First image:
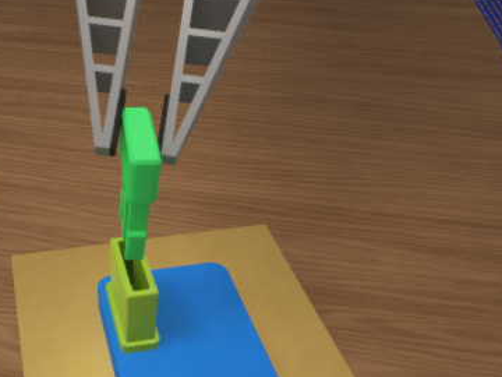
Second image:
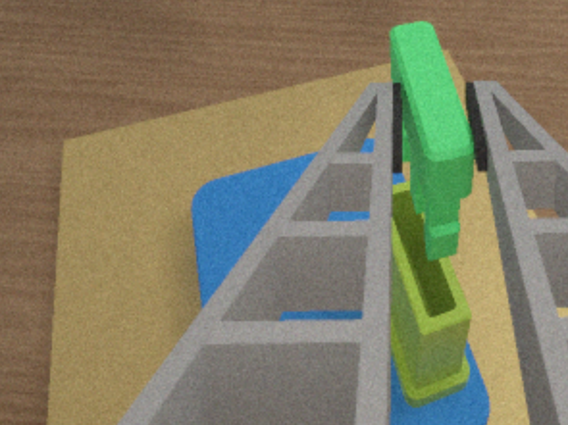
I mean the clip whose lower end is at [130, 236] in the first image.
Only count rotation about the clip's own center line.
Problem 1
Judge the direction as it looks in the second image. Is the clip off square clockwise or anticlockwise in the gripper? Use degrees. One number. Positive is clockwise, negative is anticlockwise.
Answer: -12

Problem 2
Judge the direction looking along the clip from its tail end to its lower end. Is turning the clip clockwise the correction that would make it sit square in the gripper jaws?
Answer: Yes

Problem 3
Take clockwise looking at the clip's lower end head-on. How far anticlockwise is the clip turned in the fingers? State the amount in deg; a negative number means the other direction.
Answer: -12

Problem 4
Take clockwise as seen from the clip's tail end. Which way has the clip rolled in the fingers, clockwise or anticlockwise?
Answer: Anticlockwise
